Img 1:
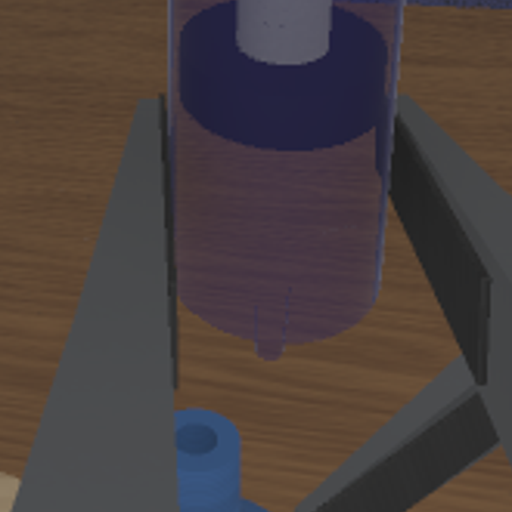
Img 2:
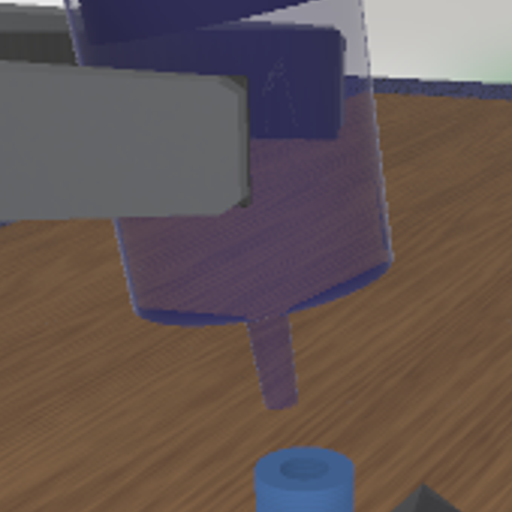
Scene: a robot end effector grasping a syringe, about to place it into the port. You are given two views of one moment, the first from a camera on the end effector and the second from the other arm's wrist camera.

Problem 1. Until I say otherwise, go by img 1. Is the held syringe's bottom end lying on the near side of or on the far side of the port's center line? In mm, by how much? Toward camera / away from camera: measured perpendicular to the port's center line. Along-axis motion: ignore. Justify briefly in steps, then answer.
Img 1: lower end at [269, 350], port at [195, 439]
Img 2: lower end at [281, 403], port at [304, 468]
Let g be the gap along the axis, d the offset away from img 1's camera, and s the offset to the right in img 1
s ≈ 8.5 mm
In img 1 it looks 9.1 mm out along the axis: 0.78 g + 0.63 d - 0.02 s = 9.1
In img 2 it looks -2.1 mm across the axis (right is positive): 0.93 d - 0.37 s = -2.1
Solving: g = 11.0 mm, d = 1.1 mm
Answer: far side, 1.1 mm
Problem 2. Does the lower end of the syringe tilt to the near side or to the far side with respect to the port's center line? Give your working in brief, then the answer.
Lower end at [269, 350]
30 mm back along its center line: [278, 125]
If it were straight, that would be at [269, 104]
The difference has a component of 17.3 px to the near side
At about 3.84 px/mm, that's 17.3 / 3.84 = 4.5 mm
Its back end leans asin(4.5 / 30) = 9° that way, so its lower end points to the far side
Answer: far side
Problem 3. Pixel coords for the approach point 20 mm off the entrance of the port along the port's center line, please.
[193, 282]
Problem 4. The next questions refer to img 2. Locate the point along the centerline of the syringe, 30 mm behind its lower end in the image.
[223, 66]
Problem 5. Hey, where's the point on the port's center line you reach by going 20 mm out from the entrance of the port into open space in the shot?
[304, 281]
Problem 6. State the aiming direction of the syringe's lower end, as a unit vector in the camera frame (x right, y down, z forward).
[0.20, 0.87, 0.45]
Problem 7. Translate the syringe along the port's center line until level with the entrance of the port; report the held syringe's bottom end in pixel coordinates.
[282, 506]
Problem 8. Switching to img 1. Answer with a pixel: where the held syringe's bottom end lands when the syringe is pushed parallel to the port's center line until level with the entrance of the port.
[268, 434]
